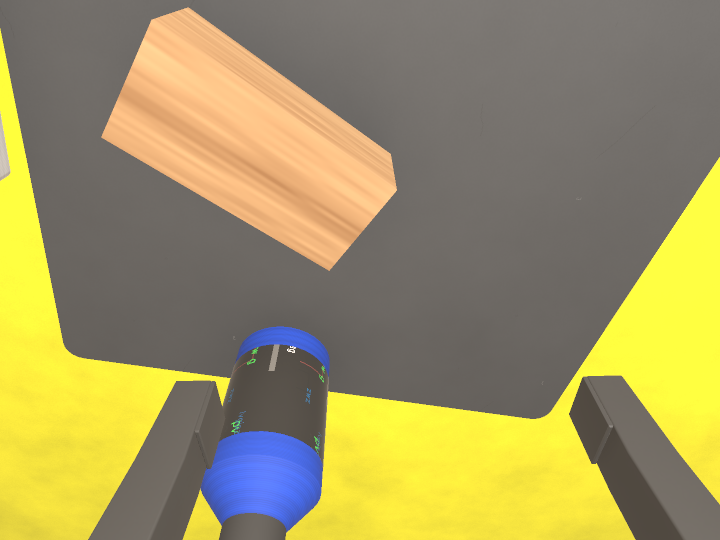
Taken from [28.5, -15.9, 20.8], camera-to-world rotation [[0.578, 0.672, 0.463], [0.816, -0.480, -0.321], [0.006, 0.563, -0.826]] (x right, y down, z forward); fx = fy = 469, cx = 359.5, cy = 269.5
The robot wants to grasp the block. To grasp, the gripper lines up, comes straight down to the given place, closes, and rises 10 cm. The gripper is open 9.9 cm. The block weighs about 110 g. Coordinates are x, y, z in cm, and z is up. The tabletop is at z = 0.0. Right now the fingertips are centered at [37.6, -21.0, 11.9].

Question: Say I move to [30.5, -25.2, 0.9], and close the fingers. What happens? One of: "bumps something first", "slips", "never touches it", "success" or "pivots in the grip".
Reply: bumps something first
